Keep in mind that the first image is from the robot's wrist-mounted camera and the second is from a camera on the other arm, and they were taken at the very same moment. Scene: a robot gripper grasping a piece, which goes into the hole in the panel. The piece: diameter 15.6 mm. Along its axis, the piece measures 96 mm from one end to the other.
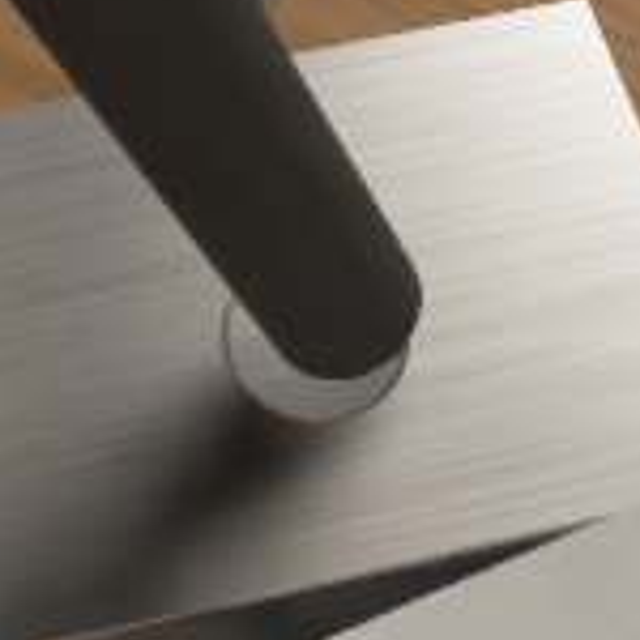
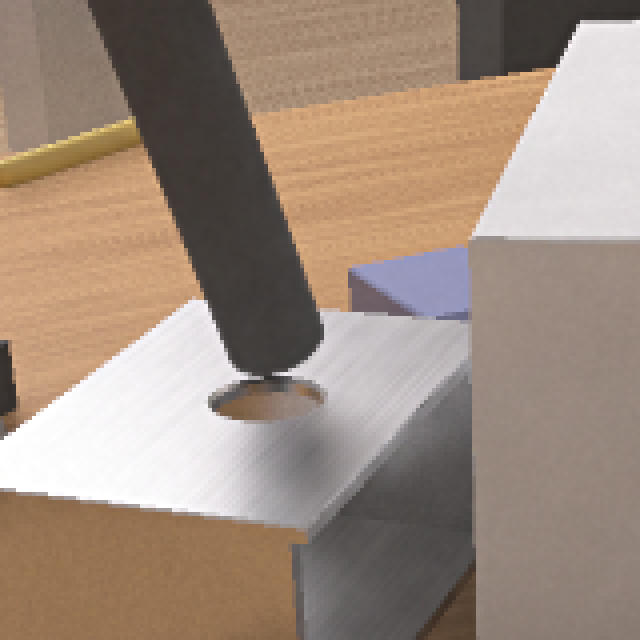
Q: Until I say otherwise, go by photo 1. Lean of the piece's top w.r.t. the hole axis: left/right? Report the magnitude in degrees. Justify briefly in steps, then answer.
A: Tip at (345, 307)
50 mm back along its center line: (163, 37)
If it were straight, that would be at (397, 22)
The difference has a component of 228.9 px left
At about 12.96 px/mm, that's 228.9 / 12.96 = 17.7 mm
Its top leans asin(17.7 / 50) = 21° that way, so its tip points right
=> Left, 21°

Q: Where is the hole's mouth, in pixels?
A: (315, 334)

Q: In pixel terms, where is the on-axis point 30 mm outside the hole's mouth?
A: (338, 189)

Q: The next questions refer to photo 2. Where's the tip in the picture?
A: (277, 346)

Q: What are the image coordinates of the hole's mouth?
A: (267, 398)

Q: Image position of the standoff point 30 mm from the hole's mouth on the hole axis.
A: (253, 211)

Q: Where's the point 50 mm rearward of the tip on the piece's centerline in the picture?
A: (173, 66)

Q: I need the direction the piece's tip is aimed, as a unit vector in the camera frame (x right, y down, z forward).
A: [0.29, 0.67, 0.68]

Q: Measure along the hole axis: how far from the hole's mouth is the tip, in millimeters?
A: 8.0 mm

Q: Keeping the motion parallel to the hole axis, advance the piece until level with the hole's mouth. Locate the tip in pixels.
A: (280, 394)

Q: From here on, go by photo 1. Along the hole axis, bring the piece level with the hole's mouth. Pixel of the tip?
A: (339, 342)
